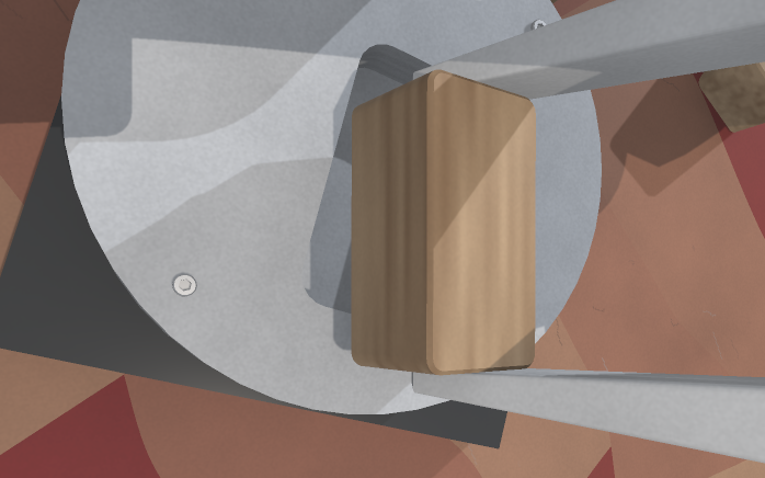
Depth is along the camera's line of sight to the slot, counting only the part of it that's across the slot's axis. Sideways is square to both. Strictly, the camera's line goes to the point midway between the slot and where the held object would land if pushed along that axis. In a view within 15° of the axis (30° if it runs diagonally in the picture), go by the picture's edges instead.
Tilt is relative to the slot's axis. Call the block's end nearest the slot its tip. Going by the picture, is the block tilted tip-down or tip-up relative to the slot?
tip-up

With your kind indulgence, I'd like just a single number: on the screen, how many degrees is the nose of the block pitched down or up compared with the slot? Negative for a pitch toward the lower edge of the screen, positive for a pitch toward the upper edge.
+6°

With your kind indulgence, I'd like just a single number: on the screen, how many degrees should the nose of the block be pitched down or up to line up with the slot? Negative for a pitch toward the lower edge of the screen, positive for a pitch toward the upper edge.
-6°

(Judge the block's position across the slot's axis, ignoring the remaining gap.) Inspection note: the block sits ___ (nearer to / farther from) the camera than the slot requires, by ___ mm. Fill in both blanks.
Nearer to, 6.5 mm

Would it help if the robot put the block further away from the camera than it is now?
Yes

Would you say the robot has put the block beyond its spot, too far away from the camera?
No

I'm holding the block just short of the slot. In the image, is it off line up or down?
down

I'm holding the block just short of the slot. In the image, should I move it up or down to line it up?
up

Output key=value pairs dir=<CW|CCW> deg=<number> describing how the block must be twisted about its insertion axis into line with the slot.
dir=CW deg=15

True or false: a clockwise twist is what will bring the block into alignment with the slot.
True

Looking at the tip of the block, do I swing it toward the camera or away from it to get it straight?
Away
